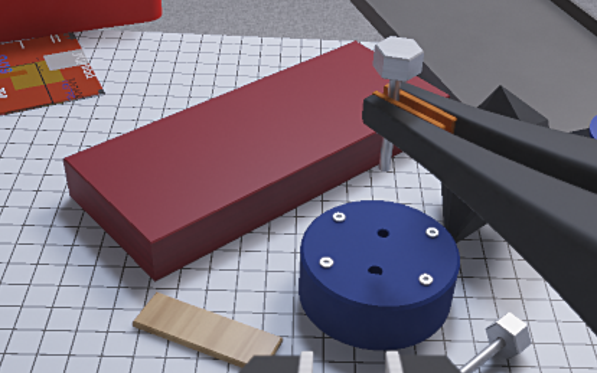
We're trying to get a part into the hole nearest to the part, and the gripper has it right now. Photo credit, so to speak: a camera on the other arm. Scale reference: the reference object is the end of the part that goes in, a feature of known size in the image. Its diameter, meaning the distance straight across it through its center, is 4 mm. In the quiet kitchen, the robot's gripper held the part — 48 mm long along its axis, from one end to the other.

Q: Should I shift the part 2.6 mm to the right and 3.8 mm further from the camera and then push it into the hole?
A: Yes. It's already straight, so go ahead.
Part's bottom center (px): (384, 168)
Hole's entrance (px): (383, 233)
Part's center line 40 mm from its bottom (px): (396, 69)
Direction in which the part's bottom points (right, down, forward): [-0.06, 0.76, 0.65]
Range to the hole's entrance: 31.4 cm

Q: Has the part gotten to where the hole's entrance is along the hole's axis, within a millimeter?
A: No
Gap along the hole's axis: 33.6 mm
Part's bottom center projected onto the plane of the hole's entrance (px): (375, 238)
